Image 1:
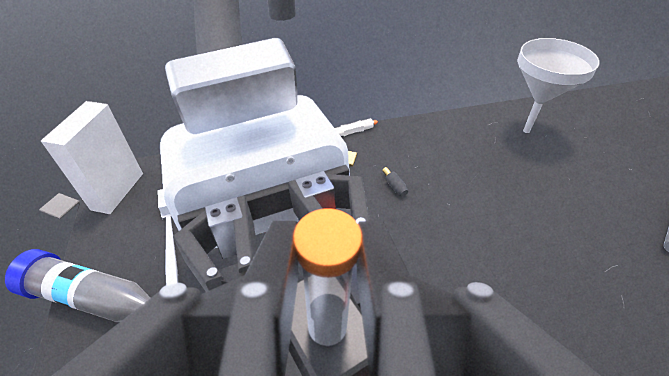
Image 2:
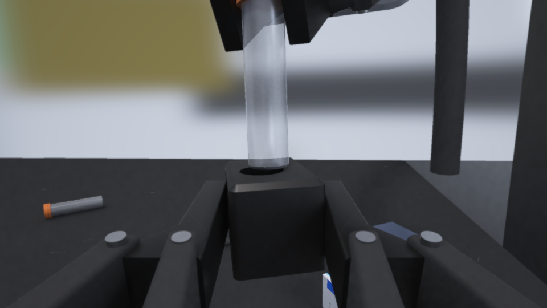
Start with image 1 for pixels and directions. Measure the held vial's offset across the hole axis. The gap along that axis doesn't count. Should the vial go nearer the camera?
No
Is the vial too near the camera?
Yes
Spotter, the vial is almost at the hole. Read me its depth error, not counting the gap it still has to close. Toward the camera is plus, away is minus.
+6.1 mm
